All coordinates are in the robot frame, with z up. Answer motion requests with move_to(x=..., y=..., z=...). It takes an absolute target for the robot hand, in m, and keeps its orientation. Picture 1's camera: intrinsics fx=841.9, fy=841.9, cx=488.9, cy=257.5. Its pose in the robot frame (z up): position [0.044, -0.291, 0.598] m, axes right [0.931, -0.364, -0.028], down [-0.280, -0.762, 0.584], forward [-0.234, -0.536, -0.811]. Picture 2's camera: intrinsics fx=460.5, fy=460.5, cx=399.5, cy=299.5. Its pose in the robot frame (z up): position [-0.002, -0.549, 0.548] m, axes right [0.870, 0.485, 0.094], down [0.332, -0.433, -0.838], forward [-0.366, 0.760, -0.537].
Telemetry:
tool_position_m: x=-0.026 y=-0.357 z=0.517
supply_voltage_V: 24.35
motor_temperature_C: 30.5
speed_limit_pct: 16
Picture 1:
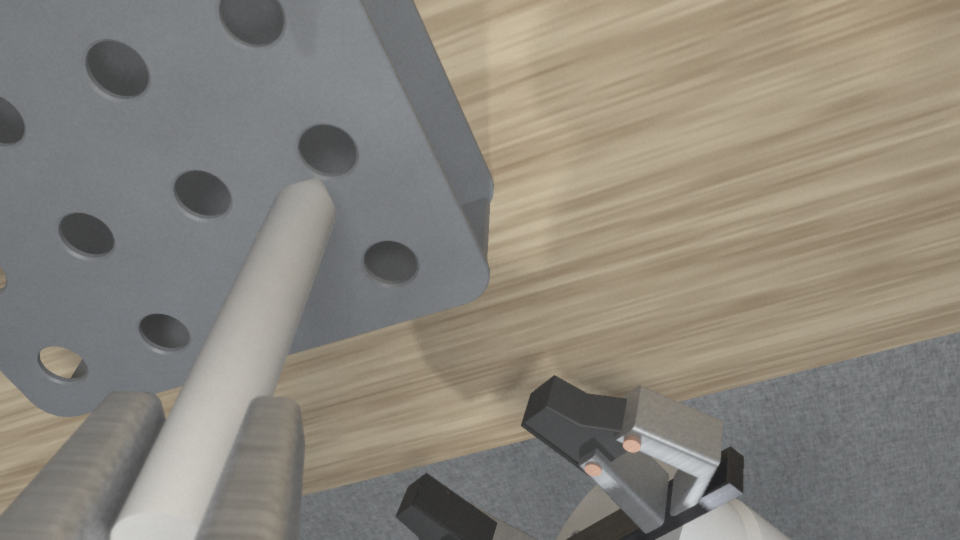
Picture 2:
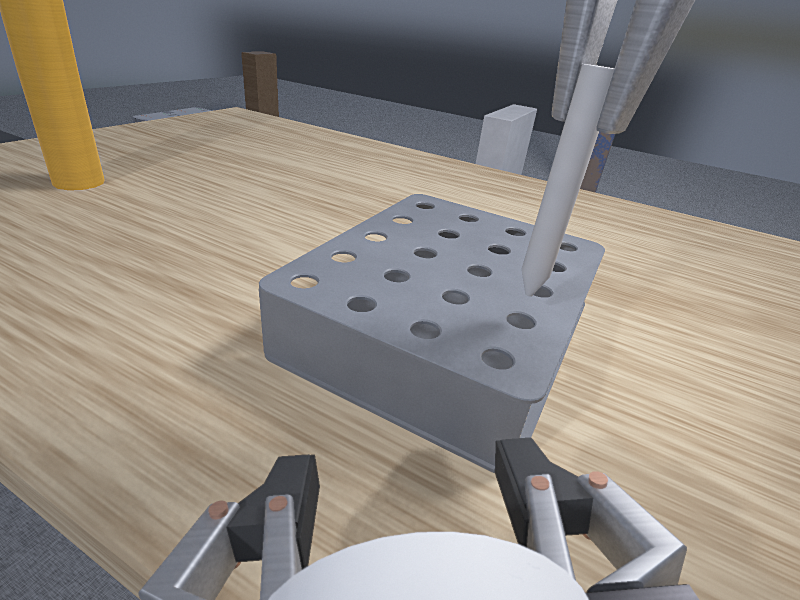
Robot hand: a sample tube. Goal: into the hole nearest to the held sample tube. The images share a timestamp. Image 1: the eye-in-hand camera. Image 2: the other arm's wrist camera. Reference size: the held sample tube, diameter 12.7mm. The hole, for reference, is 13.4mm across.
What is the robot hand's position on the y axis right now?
-0.357

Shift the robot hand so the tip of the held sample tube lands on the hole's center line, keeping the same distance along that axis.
move_to(x=-0.026, y=-0.357, z=0.517)
